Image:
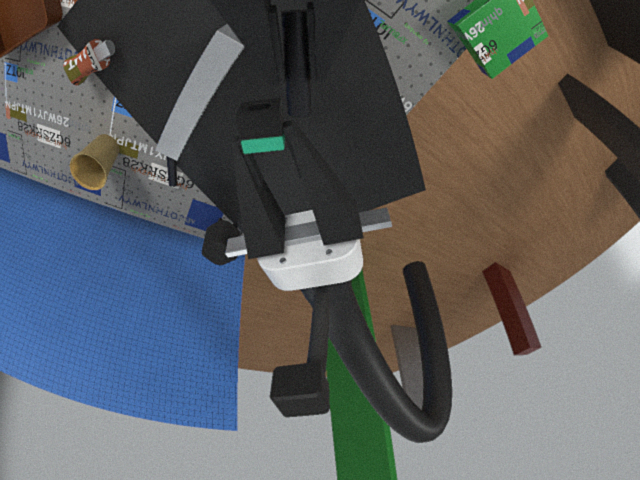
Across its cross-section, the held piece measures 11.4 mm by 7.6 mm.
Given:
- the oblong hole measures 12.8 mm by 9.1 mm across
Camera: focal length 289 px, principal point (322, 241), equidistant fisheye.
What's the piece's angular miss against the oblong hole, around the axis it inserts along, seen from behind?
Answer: 22.2 degrees clockwise

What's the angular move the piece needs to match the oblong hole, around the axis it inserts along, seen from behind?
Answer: 22.2 degrees counterclockwise

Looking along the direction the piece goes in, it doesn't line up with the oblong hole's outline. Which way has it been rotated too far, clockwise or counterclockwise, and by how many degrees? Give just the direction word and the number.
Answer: clockwise 22.2

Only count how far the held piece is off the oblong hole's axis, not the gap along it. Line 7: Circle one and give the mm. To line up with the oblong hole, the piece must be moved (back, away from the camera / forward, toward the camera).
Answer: Back, away from the camera, 20 mm

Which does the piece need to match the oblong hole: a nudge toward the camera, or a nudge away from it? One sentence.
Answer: It needs a nudge away from the camera.

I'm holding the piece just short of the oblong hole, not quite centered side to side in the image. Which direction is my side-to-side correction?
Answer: Leftward.

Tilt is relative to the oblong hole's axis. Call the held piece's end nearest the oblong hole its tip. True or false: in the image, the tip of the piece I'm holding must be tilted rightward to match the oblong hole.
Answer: True

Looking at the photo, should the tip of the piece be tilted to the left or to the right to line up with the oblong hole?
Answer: To the right.

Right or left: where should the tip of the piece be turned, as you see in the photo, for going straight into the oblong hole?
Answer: right

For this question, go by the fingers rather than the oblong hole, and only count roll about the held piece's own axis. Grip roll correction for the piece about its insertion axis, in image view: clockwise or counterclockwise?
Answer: counterclockwise

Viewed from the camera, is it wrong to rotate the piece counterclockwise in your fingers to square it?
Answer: No

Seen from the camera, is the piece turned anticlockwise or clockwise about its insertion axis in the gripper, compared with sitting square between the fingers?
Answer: Clockwise
